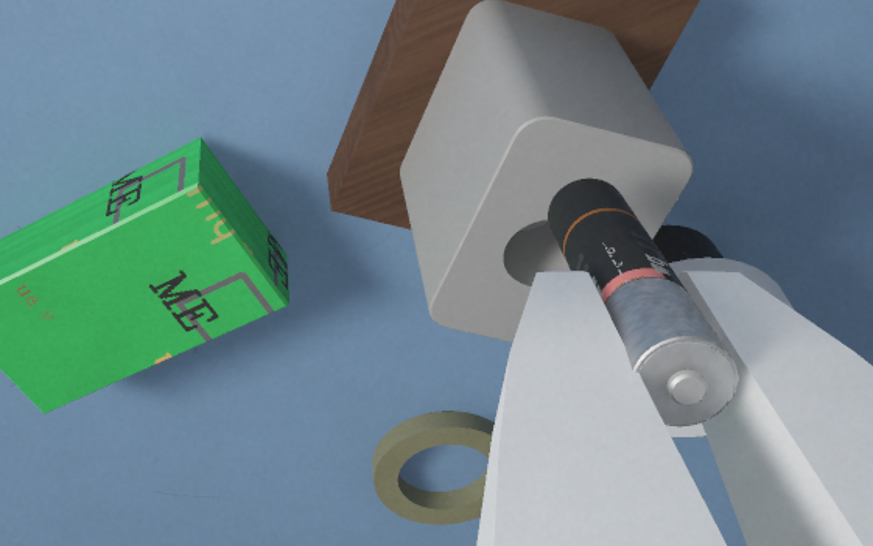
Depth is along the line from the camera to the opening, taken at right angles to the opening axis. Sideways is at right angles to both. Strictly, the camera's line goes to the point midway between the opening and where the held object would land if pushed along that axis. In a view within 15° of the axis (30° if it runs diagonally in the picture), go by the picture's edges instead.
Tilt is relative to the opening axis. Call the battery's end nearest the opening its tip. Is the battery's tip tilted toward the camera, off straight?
No.
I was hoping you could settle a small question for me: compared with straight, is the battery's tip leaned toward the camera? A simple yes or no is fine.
No
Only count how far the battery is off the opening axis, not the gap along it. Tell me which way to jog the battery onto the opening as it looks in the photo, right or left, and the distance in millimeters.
Left, 7.3 millimeters
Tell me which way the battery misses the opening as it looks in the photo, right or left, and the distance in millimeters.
Right, 7.3 millimeters
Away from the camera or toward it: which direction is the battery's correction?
Away from the camera.
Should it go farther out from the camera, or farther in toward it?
Farther out from the camera, 13.3 mm.
